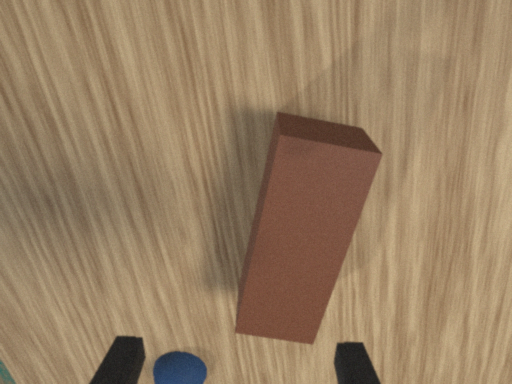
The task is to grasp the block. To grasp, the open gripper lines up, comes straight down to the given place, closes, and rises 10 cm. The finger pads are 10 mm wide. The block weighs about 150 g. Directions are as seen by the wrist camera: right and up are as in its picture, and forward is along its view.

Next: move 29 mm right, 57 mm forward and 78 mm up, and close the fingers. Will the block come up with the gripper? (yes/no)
yes

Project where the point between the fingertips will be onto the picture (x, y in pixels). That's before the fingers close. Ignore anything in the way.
(304, 139)

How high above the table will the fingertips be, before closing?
4 mm

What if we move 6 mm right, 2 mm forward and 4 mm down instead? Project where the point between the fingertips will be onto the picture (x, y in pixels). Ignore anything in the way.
(257, 358)

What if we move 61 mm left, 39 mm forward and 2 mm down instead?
(102, 315)
